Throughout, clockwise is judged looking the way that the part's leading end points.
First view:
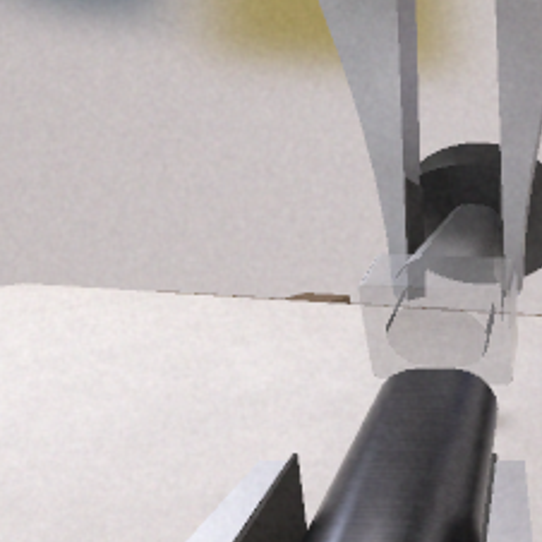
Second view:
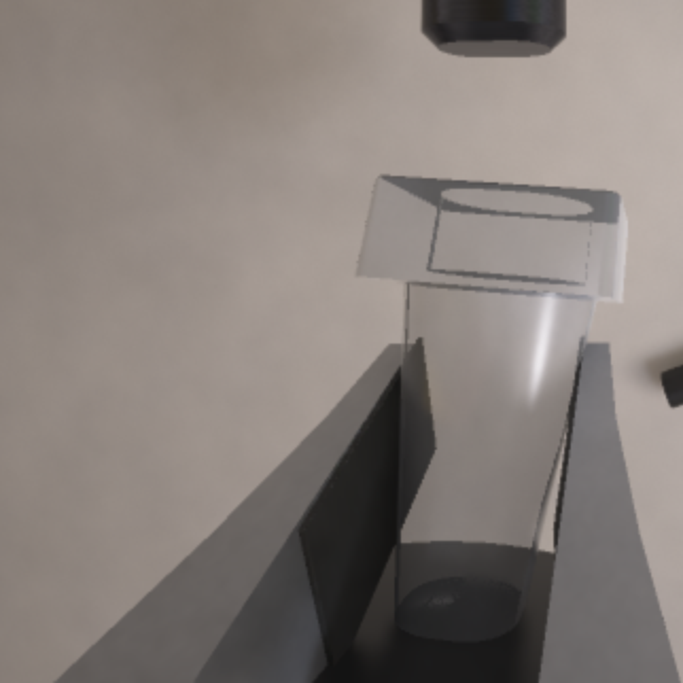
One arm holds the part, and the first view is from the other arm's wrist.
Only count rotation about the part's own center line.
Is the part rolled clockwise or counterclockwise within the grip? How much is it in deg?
2° counterclockwise
